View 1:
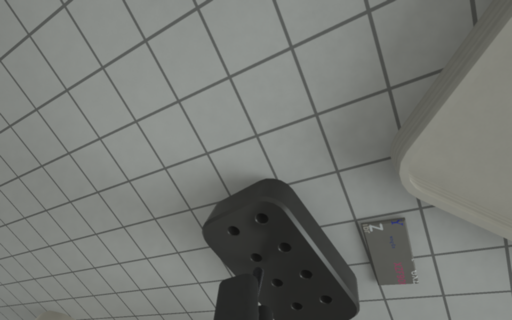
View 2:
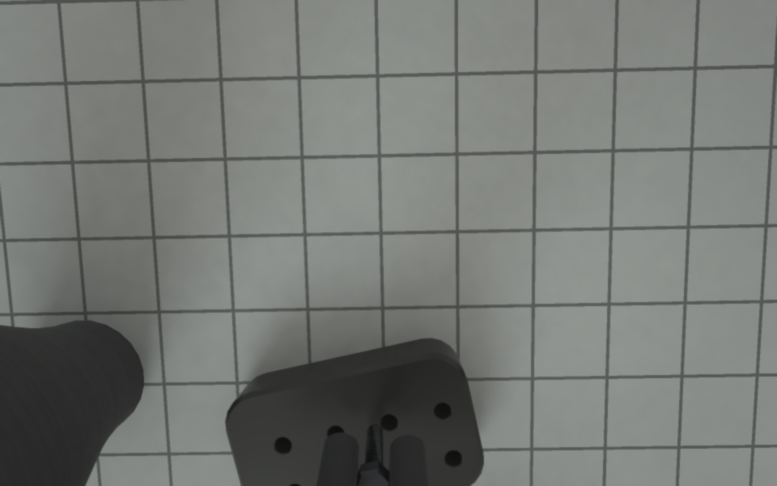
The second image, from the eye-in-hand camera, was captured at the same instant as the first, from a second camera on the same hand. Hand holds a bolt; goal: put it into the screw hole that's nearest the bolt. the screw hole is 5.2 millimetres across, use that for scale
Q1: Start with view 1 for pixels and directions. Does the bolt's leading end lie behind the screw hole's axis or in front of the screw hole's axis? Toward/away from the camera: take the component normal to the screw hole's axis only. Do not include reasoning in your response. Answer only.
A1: behind
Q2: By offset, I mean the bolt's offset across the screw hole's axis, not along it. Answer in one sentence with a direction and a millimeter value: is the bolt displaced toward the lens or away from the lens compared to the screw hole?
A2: It is displaced 3.0 mm away from the lens.
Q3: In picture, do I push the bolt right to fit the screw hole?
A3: No
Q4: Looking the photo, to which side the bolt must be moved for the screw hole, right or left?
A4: Left
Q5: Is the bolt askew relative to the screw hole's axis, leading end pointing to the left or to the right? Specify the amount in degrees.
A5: left, 1°
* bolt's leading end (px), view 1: [259, 270]
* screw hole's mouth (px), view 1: [256, 258]
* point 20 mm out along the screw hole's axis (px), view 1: [243, 298]
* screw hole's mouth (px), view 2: [389, 422]
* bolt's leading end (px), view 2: [375, 430]
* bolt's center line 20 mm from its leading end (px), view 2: [373, 477]
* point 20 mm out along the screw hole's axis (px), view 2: [388, 464]
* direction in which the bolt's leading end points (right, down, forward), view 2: [-0.01, -0.11, 0.99]
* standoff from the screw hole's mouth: 3.4 mm
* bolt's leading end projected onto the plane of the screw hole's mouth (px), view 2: [375, 424]
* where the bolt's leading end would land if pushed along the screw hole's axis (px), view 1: [260, 264]
